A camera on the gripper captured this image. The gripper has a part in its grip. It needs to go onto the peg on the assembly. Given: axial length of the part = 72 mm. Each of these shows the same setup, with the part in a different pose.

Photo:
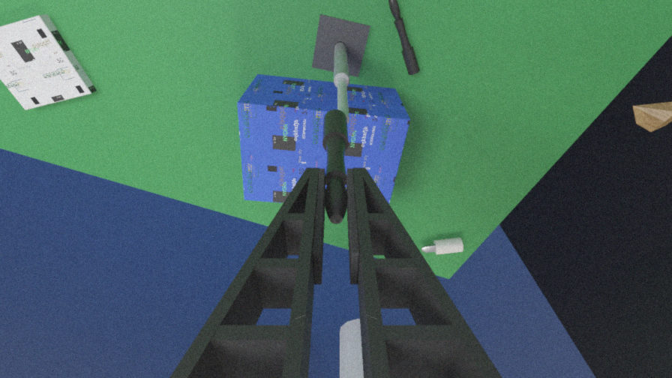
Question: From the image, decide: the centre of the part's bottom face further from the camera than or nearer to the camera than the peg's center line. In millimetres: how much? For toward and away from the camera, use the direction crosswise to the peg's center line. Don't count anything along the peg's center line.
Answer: Nearer, 1.4 mm

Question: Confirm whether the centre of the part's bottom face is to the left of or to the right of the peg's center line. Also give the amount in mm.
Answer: Left, 4.2 mm
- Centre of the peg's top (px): [343, 119]
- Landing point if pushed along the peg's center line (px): [335, 117]
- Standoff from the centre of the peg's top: 3.3 mm

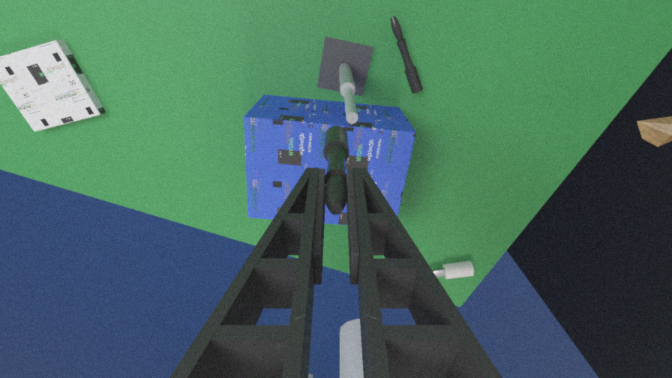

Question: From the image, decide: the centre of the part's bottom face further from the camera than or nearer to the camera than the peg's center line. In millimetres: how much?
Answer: Further, 8.5 mm

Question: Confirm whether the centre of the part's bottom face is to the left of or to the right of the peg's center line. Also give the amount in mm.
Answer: Left, 8.5 mm
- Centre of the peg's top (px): [352, 117]
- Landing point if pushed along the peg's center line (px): [336, 135]
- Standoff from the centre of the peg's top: 1.6 mm

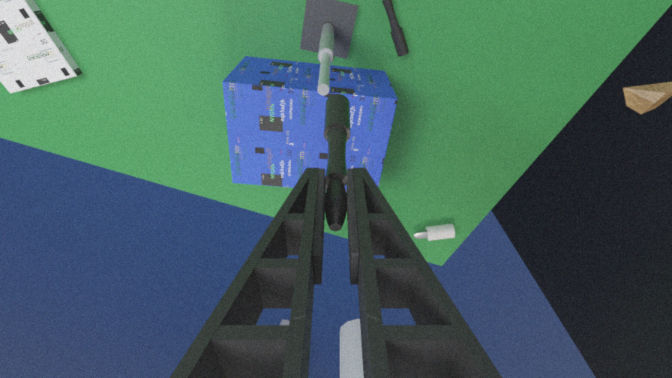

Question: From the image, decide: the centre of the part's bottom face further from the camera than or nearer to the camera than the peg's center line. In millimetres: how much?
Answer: Further, 2.9 mm

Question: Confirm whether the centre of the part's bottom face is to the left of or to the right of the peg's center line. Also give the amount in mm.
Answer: Right, 7.2 mm
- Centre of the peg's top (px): [323, 89]
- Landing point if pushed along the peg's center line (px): [337, 95]
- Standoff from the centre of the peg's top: 11.4 mm

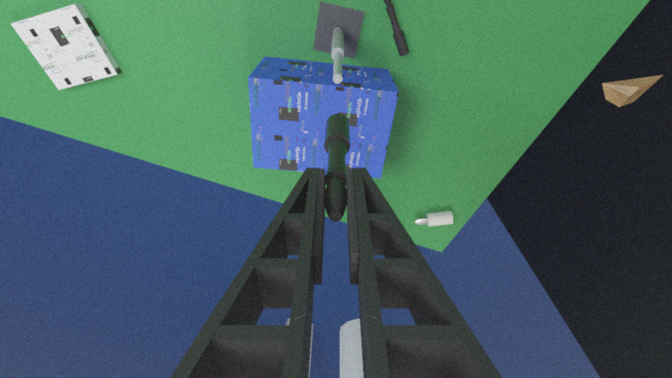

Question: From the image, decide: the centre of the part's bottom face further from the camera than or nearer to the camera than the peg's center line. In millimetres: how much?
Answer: Further, 6.8 mm

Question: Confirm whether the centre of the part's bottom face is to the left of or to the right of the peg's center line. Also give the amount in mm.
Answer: Right, 0.2 mm
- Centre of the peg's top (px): [337, 78]
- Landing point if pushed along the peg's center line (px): [337, 89]
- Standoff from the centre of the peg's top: 54.4 mm

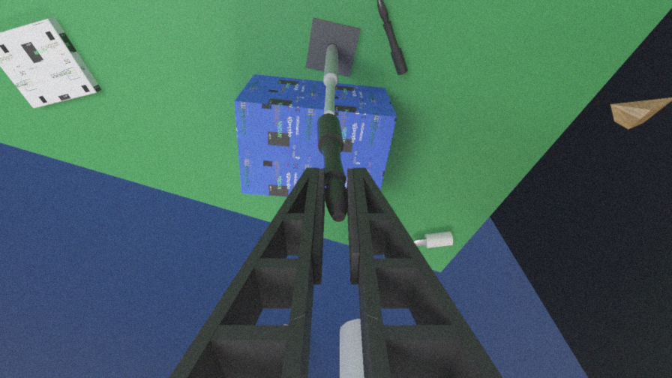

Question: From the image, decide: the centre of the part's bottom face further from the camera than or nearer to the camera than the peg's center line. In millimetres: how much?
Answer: Nearer, 4.0 mm
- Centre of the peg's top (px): [329, 115]
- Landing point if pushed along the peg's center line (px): [329, 108]
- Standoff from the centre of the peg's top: 20.9 mm

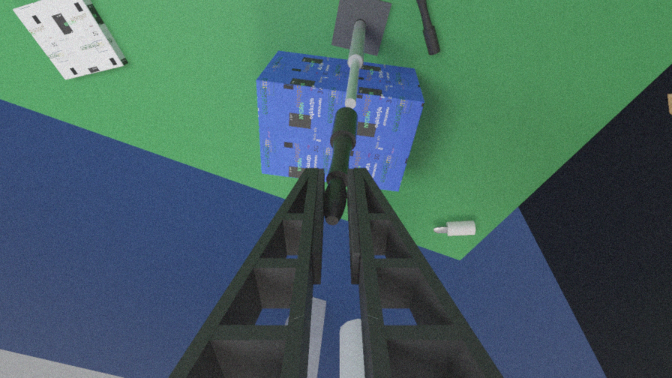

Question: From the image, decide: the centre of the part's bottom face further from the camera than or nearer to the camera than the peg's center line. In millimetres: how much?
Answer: Further, 0.1 mm

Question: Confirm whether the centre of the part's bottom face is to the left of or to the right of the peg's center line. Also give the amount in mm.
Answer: Left, 1.1 mm
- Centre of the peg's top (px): [350, 103]
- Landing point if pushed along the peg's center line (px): [348, 103]
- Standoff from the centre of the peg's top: 16.0 mm

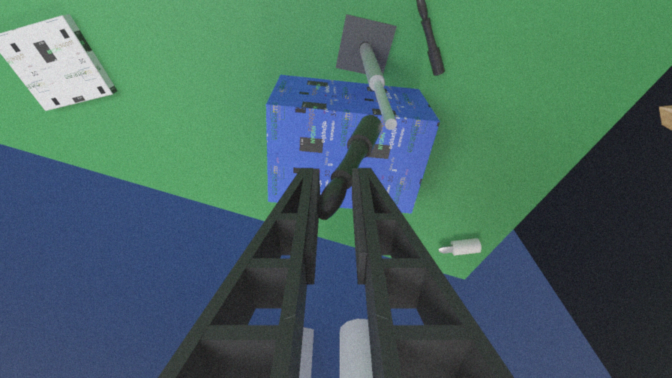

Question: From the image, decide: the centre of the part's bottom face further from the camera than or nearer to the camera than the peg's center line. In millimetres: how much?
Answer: Nearer, 3.3 mm

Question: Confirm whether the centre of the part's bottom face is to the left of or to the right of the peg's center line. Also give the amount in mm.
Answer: Left, 9.6 mm
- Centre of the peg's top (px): [391, 124]
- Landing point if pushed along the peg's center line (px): [370, 124]
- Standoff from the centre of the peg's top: 1.8 mm

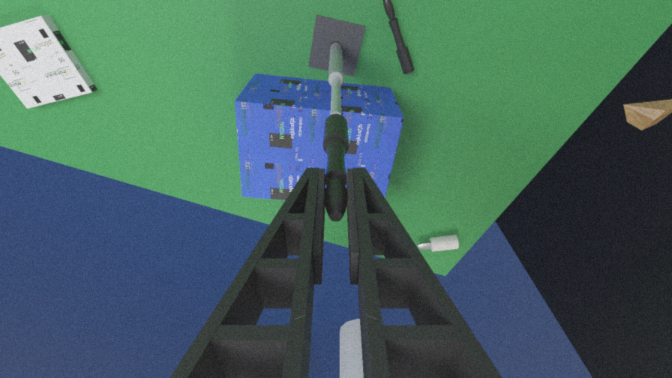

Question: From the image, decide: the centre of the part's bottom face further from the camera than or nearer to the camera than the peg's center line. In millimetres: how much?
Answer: 0.0 mm

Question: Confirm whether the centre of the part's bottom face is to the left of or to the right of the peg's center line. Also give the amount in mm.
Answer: 0.0 mm
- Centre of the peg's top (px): [335, 116]
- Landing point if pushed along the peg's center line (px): [335, 116]
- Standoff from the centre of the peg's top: 9.9 mm
